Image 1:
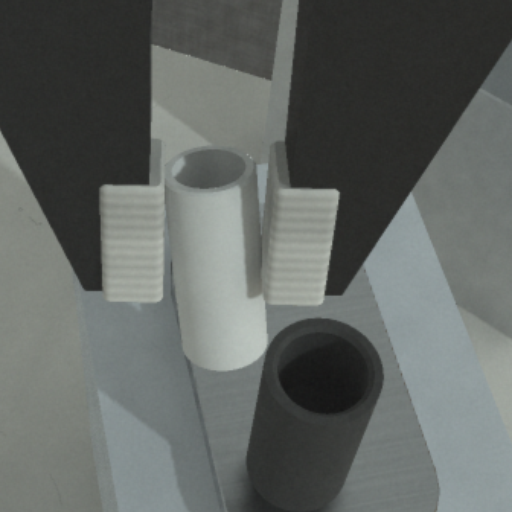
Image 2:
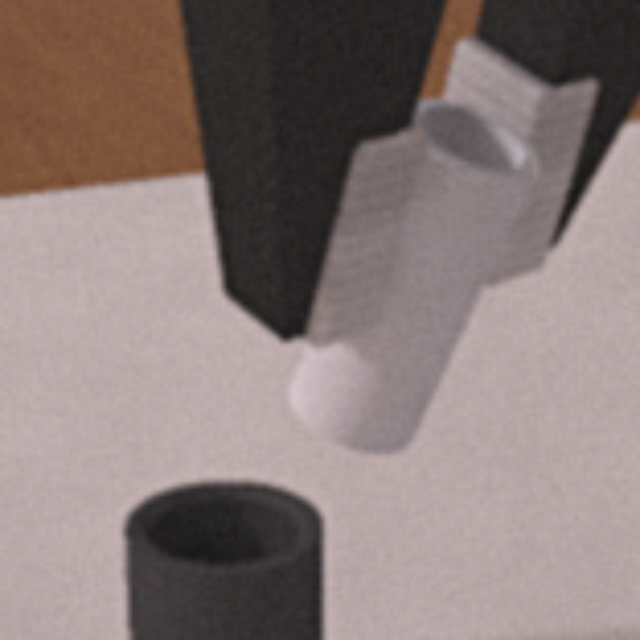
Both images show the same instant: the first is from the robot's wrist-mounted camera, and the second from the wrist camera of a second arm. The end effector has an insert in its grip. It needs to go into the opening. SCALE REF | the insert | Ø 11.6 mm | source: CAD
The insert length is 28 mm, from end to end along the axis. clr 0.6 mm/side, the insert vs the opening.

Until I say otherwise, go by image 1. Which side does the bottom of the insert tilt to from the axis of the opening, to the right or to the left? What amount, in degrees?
Right, 11 degrees
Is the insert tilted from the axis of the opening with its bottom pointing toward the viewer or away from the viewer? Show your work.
Bottom at (224, 341)
20 mm back along its center line: (213, 220)
If it were straight, that would be at (234, 261)
The difference has a component of 43.0 px away from the viewer
At about 6.77 px/mm, that's 43.0 / 6.77 = 6.4 mm
Its back end leans asin(6.4 / 20) = 19° that way, so its bottom points toward the viewer
So: Toward
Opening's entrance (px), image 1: (323, 369)
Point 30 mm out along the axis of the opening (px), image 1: (357, 251)
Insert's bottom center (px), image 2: (352, 411)
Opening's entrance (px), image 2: (224, 524)
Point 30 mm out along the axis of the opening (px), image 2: (217, 177)
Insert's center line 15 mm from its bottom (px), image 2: (415, 269)
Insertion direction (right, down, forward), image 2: [-0.01, 0.88, 0.48]
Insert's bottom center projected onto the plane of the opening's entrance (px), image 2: (351, 476)
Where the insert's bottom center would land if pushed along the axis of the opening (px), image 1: (222, 363)
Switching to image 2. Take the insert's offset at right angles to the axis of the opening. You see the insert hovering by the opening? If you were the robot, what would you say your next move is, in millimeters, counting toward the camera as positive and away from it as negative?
+9.1 mm
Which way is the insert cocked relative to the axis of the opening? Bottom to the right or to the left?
Left
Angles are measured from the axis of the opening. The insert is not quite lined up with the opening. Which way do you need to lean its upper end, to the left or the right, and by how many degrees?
To the left, 19°
